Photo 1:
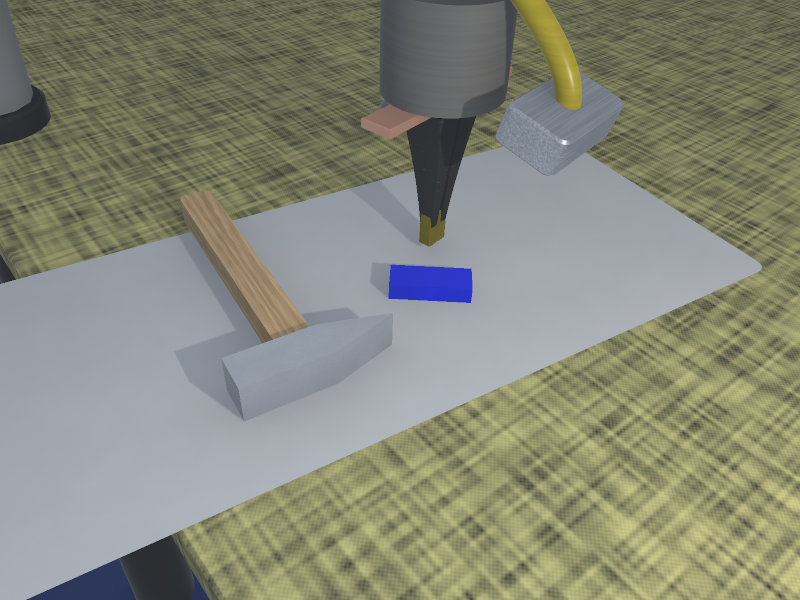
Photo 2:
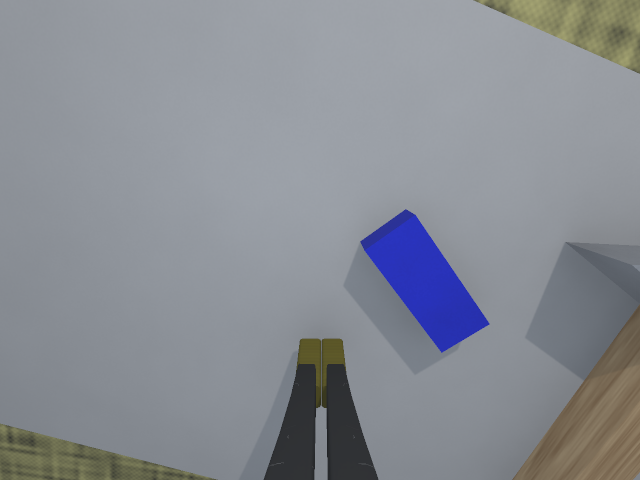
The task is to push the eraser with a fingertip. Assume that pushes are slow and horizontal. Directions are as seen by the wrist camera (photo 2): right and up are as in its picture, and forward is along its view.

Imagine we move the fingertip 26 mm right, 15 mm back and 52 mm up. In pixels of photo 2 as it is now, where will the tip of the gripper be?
(393, 219)

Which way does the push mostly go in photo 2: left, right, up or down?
up

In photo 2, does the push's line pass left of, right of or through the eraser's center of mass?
Left of it

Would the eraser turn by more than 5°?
Yes.

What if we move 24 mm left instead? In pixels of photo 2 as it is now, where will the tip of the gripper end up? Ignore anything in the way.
(262, 348)
